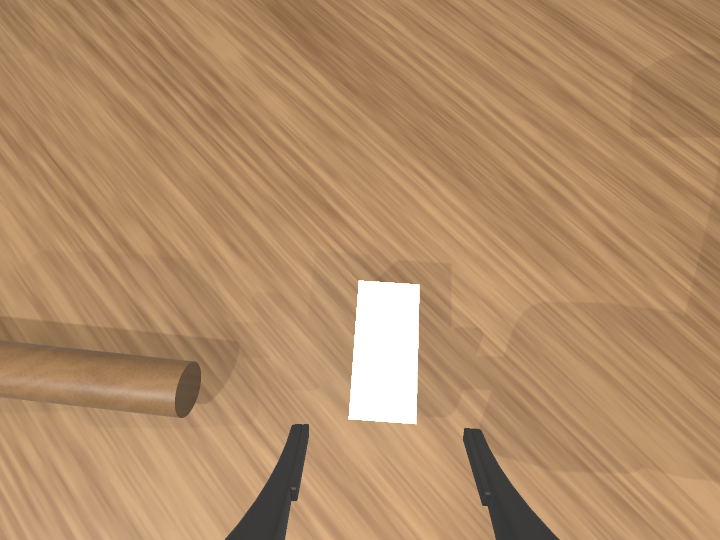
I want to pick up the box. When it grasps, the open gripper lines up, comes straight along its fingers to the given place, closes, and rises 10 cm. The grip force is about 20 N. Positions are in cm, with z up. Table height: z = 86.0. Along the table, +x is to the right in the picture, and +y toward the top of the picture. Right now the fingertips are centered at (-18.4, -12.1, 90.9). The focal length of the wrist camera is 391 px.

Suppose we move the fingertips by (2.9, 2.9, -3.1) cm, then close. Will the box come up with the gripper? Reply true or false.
false

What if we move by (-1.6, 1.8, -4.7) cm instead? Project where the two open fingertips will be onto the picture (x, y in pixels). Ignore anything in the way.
(291, 384) and (407, 387)

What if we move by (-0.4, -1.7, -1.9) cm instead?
(303, 470) and (446, 474)
